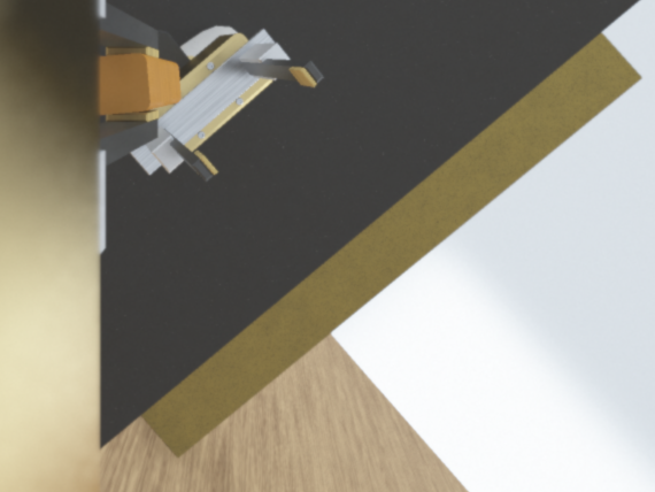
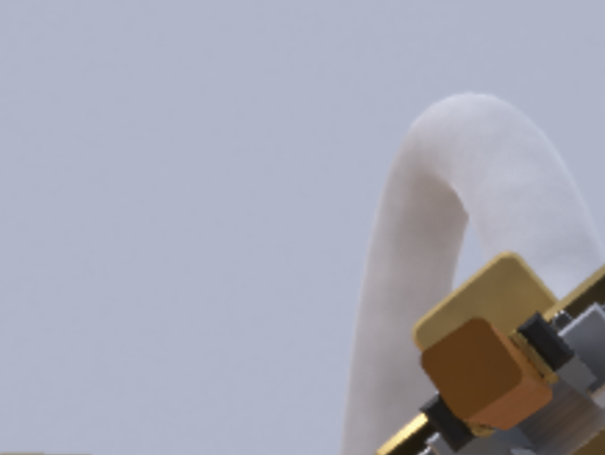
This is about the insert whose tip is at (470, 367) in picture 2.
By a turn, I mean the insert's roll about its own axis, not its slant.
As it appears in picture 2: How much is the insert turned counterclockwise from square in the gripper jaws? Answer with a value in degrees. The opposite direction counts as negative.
-5
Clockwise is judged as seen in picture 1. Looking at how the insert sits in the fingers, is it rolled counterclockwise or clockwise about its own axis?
counterclockwise
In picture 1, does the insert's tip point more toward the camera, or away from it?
away
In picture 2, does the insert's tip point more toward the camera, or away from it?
toward
